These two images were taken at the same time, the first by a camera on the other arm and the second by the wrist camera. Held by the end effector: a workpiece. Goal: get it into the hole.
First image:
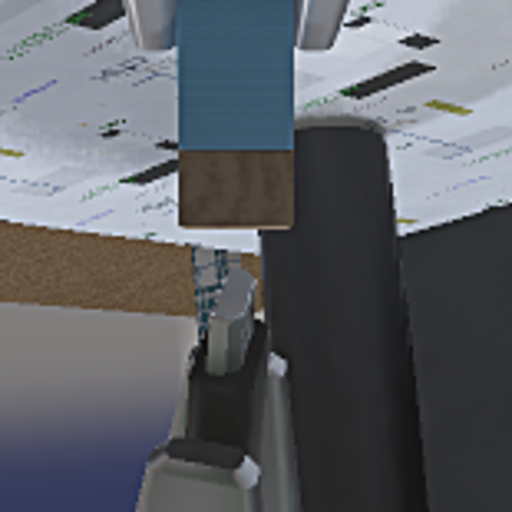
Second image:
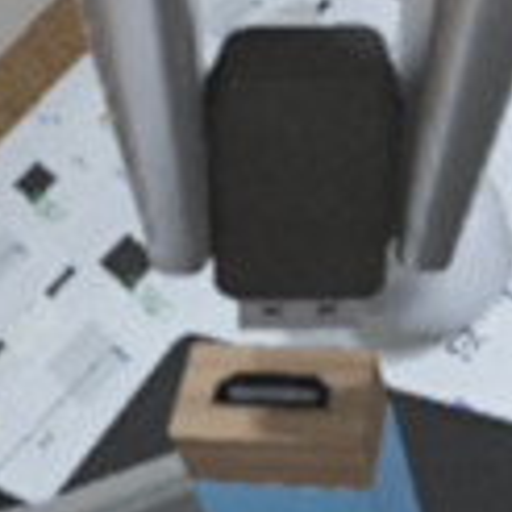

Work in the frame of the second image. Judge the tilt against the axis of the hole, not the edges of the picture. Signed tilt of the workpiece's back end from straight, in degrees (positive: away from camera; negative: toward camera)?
-8°
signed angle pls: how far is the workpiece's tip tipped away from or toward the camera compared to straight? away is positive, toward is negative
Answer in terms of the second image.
+8°
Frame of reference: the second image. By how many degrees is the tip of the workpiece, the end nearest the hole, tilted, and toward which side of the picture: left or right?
10° to the left
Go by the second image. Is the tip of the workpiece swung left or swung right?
It's swung left.
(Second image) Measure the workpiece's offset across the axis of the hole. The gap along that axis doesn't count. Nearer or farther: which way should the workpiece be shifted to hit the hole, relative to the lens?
Farther
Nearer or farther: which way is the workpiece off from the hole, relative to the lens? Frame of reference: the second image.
Nearer
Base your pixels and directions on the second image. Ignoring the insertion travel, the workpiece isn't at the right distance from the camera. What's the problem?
It's too close to the camera.
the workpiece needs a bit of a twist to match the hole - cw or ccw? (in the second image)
cw
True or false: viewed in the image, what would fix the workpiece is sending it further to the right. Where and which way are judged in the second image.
False
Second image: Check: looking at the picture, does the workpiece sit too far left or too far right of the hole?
Too far right
